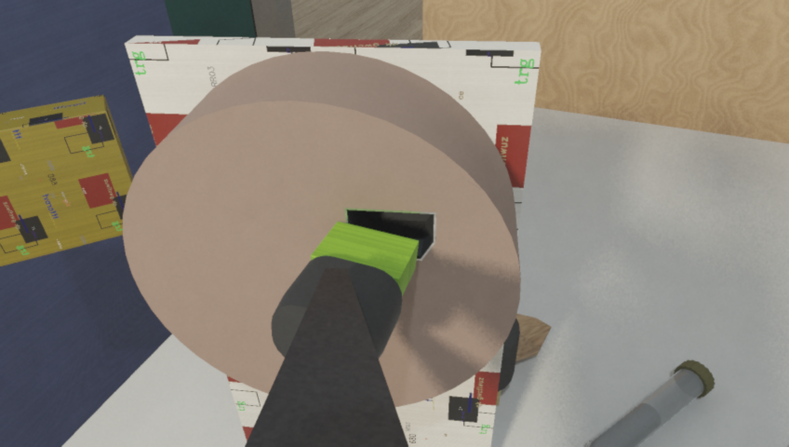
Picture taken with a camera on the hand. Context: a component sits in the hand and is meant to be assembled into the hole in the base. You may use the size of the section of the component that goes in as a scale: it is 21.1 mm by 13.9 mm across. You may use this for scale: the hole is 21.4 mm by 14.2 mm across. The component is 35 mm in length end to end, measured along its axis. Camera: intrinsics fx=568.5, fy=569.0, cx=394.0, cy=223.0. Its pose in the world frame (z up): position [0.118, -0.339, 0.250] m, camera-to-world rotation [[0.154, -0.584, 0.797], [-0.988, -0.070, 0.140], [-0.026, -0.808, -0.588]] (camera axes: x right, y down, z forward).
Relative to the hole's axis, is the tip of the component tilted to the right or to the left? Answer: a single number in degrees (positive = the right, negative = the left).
+11

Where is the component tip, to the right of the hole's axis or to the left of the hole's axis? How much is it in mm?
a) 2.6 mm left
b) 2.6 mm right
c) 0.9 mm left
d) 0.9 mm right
a

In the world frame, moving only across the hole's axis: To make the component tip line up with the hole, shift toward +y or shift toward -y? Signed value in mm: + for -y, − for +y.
+3.6

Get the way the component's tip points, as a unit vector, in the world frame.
[0.98, -0.14, -0.10]

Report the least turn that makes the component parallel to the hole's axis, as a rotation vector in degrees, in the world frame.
[0, -6, 10]

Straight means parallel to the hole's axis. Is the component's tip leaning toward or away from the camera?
It's leaning away from the camera.

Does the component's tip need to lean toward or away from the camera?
It needs to lean toward the camera.

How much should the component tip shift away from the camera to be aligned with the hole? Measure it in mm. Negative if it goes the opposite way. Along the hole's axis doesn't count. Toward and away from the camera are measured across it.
-4.8

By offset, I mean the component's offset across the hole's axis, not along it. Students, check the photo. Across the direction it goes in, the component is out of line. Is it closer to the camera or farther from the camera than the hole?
Farther

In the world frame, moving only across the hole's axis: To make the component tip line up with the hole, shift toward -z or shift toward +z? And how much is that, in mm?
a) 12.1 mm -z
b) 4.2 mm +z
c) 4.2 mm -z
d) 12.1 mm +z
b

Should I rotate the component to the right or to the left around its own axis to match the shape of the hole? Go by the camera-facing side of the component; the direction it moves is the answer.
Left

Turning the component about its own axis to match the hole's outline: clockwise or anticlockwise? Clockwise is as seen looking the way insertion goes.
Anticlockwise

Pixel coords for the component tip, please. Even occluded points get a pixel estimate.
x=376, y=253

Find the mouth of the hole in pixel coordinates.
x=390, y=235

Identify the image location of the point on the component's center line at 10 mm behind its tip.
x=362, y=275

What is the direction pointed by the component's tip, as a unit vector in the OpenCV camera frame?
[0.29, -0.48, 0.83]

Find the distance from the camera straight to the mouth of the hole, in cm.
14.3 cm

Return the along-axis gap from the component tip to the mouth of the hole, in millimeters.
2.6 mm

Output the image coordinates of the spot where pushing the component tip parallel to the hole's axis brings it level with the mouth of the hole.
x=377, y=247
